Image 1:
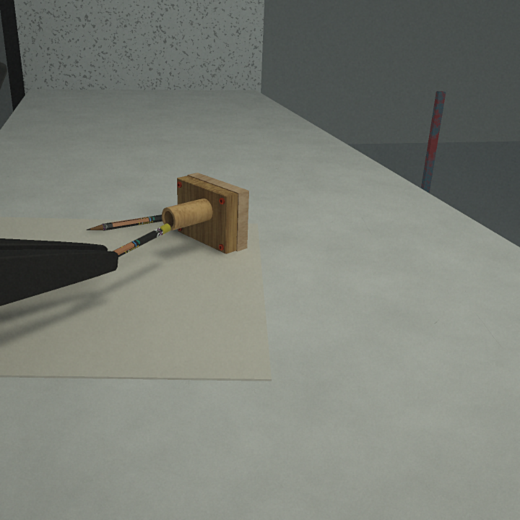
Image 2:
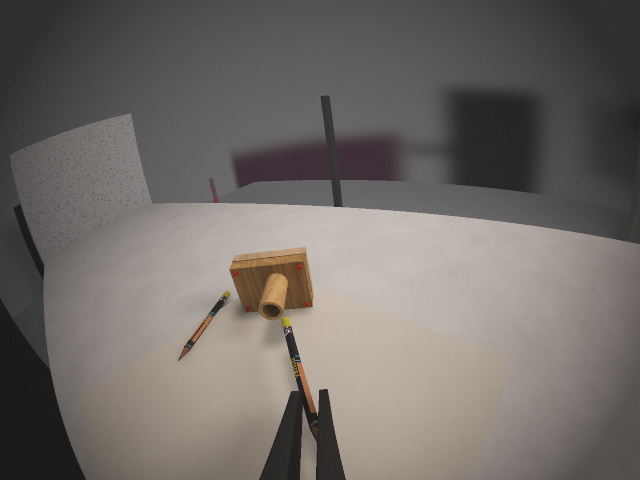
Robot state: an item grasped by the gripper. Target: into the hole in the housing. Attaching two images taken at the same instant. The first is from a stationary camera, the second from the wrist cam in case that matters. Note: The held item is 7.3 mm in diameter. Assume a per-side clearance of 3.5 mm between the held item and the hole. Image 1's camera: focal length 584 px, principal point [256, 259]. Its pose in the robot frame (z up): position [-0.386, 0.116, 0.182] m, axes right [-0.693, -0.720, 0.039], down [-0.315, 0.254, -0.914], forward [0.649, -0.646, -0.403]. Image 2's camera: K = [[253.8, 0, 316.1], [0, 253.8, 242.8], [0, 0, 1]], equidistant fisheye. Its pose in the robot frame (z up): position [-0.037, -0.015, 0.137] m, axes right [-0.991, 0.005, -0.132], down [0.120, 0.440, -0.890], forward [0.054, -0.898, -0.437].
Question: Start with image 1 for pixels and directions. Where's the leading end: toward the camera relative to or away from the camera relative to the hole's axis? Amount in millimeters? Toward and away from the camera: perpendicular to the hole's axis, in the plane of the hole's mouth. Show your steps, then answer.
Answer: Image 1: leading end at [168, 227], hole at [168, 219]
Image 2: leading end at [285, 319], hole at [270, 311]
Let g be the gap along the axis, d the offset away from image 1's camera, and s the offset downward in image 1
s ≈ 6.9 mm
In image 1 it looks 1.9 mm out along the axis: 0.84 g + 0.55 d = 1.9
In image 2 it looks 12.6 mm across the axis (right is positive): -0.68 d + 0.73 s = 12.6
Solving: g = 9.5 mm, d = -11.1 mm
Answer: toward, 11.1 mm
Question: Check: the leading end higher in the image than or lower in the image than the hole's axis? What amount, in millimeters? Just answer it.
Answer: lower, 6.9 mm
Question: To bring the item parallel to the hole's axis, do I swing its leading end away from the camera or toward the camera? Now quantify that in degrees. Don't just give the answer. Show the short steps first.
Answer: If it were straight, the item would be seen about 57° from end-on
It's seen about 46° from end-on
Its back end leans 57 - 46 = 11° toward the camera, so its leading end points away from the camera
Answer: toward, 11°
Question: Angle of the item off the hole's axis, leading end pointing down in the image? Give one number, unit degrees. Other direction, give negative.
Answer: -9
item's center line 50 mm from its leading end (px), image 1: [128, 247]
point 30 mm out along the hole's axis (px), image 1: [139, 226]
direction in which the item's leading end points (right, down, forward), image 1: [0.52, -0.37, 0.77]
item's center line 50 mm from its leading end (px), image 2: [298, 369]
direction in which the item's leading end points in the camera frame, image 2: [-0.26, -0.44, 0.86]
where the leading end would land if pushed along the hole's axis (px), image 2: [286, 311]
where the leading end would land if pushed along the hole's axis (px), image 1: [177, 224]
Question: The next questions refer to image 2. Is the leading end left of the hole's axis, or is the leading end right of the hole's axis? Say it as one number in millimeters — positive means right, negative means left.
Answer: 12.8
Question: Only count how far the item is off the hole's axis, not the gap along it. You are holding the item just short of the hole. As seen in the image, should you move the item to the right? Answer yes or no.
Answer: No
